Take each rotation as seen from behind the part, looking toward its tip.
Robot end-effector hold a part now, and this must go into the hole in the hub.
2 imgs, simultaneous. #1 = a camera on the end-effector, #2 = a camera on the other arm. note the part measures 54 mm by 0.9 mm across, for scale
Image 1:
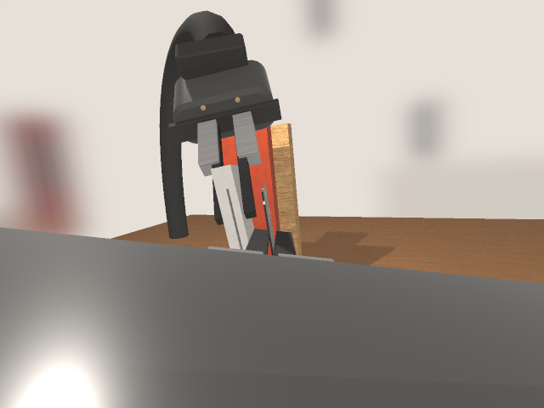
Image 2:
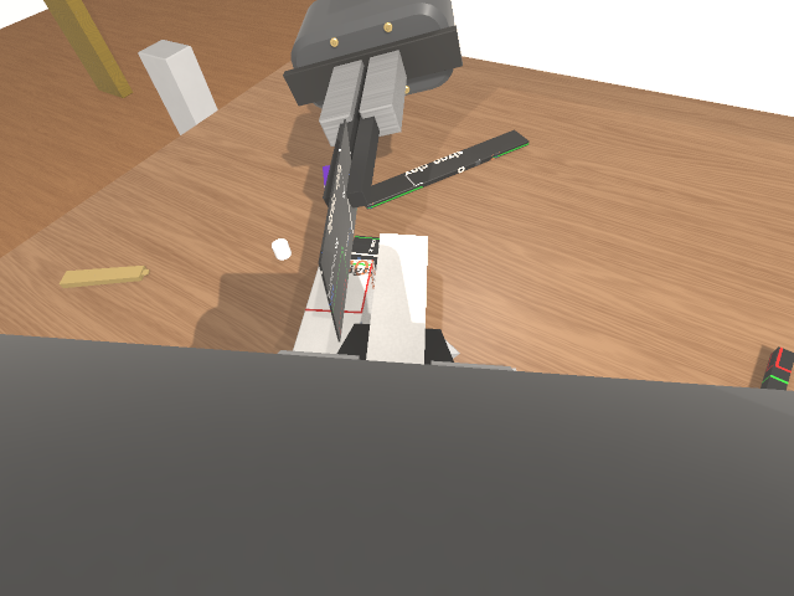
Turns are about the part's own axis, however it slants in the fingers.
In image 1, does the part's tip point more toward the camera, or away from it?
away
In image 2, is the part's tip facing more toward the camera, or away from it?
toward
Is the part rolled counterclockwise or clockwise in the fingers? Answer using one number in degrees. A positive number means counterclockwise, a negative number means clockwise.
15
